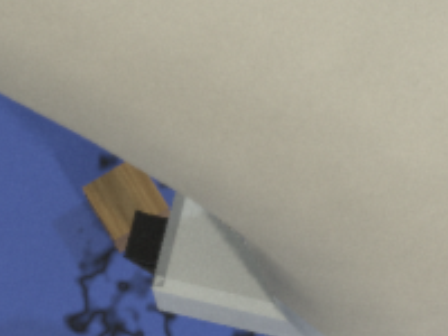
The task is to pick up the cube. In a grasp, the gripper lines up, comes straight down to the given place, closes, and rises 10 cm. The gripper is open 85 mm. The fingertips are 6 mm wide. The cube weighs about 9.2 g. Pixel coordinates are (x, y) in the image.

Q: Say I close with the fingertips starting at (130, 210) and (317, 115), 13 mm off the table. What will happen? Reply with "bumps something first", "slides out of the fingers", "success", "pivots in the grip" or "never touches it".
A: bumps something first
